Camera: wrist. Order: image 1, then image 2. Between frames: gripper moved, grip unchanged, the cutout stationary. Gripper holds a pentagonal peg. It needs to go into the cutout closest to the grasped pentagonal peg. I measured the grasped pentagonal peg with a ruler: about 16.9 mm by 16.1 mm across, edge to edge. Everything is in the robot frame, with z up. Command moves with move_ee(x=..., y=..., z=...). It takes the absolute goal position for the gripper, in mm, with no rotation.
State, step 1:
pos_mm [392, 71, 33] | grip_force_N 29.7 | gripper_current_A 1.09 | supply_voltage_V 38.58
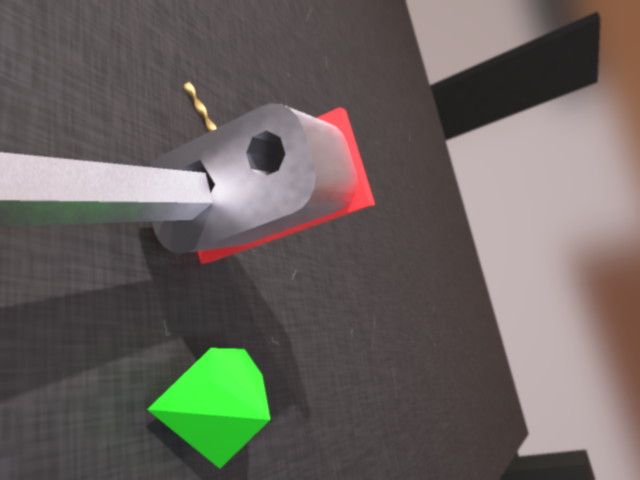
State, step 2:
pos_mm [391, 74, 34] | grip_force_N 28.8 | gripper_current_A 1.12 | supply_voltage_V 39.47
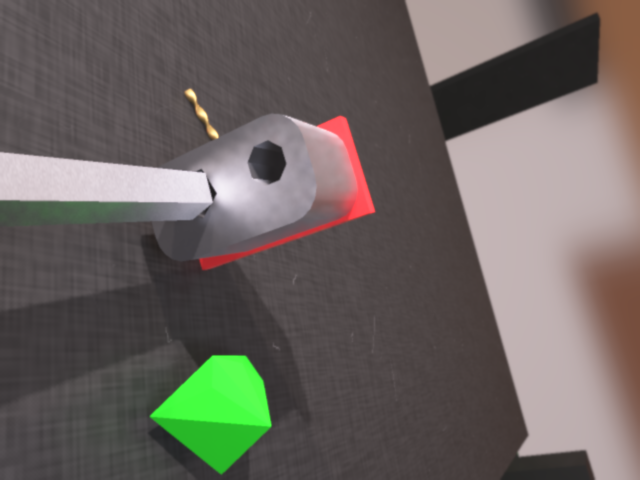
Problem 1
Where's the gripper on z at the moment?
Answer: 34
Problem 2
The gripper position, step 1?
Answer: [392, 71, 33]
